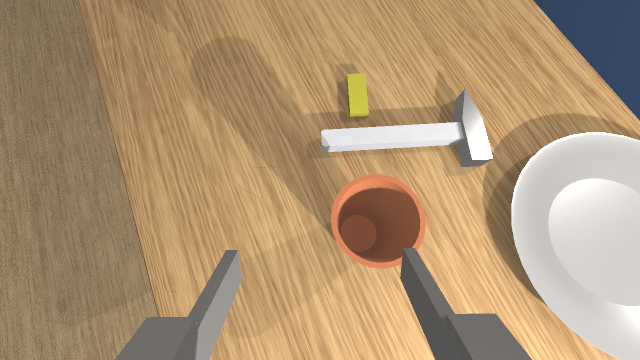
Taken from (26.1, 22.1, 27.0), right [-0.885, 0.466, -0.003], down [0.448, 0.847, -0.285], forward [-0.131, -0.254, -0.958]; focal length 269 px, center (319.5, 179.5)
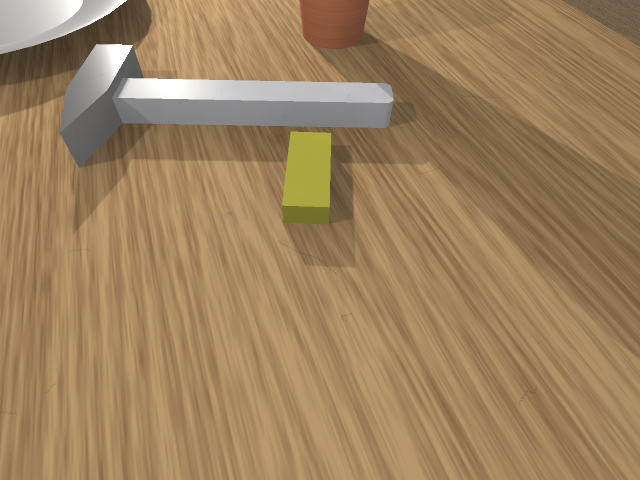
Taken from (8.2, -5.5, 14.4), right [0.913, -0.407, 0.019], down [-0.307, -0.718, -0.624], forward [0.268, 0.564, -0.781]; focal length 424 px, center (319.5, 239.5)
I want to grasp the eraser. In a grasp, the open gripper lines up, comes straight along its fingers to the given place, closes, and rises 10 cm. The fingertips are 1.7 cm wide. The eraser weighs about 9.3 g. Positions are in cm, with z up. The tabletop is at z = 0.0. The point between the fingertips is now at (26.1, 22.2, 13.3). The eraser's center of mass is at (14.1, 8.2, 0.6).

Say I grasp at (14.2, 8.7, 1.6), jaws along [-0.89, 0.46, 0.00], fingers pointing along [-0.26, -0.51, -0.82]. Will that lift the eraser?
No.
